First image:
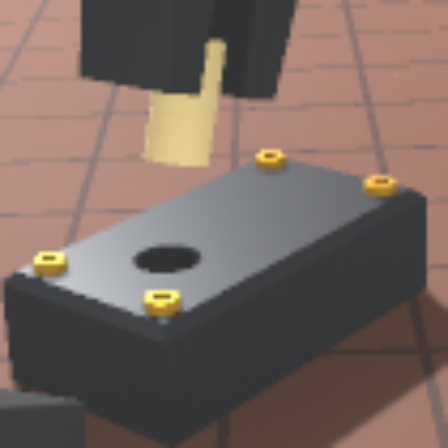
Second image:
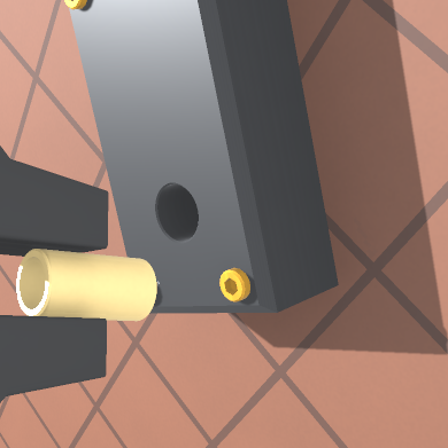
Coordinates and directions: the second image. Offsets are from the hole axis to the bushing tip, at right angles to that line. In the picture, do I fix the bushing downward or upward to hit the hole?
Fix it upward in the picture.
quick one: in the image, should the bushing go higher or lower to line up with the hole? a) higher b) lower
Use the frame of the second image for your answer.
a
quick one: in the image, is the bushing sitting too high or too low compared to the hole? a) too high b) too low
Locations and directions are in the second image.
b
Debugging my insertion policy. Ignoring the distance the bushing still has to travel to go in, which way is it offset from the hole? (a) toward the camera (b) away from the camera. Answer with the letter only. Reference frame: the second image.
a
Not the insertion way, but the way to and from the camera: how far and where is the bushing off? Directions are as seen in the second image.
10 mm too close to the camera
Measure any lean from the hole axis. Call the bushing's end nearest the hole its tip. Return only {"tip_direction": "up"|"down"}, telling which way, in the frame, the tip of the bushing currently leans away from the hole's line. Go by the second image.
{"tip_direction": "down"}
